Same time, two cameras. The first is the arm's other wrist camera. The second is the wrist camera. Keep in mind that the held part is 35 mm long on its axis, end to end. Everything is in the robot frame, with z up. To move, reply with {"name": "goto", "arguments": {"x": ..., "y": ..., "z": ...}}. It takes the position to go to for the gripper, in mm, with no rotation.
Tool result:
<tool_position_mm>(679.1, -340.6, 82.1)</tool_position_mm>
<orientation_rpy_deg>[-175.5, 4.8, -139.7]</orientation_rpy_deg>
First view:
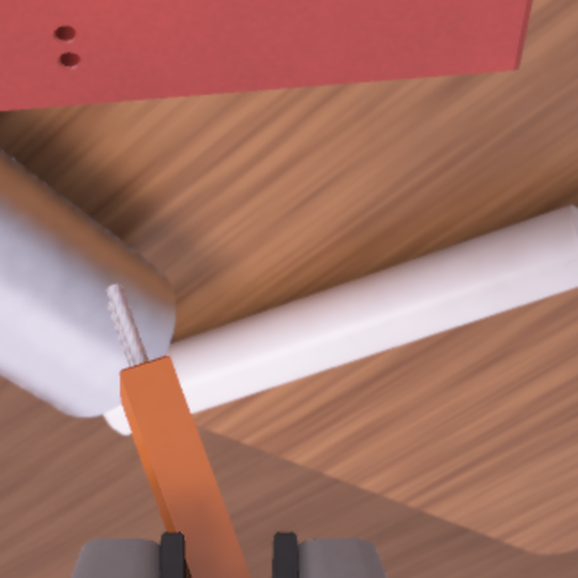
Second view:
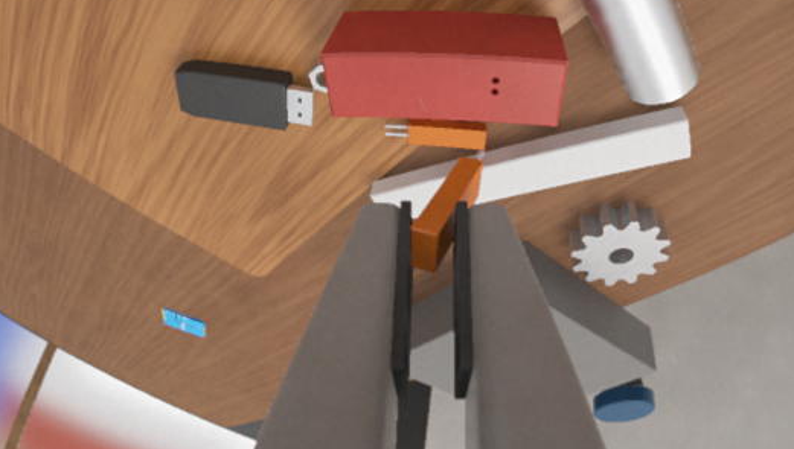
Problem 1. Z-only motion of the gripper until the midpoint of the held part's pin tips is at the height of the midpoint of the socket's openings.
{"name": "goto", "arguments": {"x": 679.1, "y": -340.6, "z": 52.6}}
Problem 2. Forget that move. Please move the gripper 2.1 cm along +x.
{"name": "goto", "arguments": {"x": 700.1, "y": -340.6, "z": 82.1}}
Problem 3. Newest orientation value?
[-175.5, 4.8, -139.7]
